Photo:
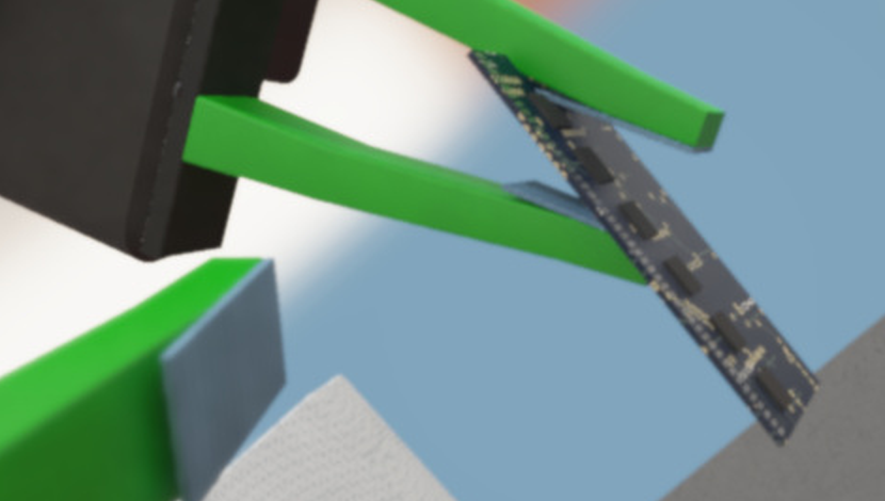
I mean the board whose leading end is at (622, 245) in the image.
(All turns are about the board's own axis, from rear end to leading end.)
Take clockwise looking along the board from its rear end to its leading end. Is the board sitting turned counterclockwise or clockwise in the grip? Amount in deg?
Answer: Counterclockwise, 30°

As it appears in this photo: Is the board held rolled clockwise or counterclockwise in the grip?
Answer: Clockwise

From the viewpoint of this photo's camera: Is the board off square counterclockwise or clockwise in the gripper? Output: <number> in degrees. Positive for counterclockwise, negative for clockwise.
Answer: -30
